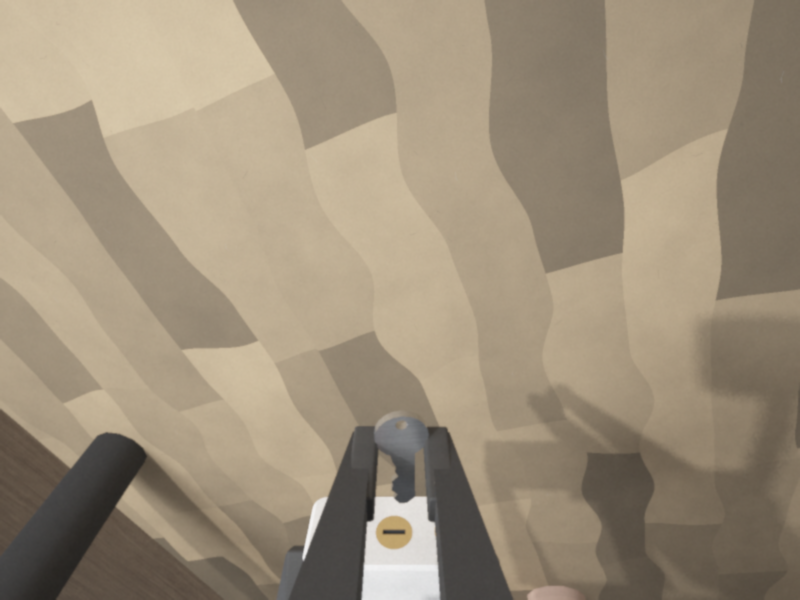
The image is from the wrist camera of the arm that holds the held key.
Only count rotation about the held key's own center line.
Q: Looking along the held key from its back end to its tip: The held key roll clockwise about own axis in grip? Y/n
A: no
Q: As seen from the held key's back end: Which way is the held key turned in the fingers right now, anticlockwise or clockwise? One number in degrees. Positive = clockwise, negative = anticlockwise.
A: -6
